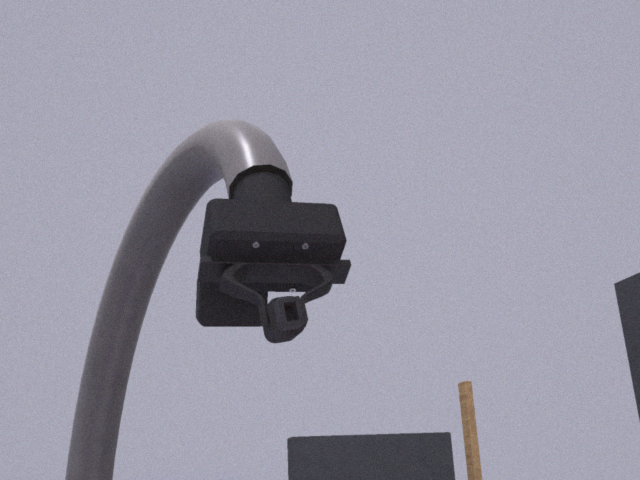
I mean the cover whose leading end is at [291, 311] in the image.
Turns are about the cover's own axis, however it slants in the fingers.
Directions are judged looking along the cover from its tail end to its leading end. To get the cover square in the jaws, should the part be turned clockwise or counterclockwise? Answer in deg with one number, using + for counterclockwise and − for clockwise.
8

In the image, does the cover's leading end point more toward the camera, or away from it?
toward

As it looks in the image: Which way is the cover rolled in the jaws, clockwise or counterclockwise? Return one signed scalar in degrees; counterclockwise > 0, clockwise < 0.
8

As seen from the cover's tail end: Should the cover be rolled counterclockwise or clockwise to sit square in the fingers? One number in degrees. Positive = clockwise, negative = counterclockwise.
-8

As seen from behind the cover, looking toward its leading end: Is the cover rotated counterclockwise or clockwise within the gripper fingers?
clockwise
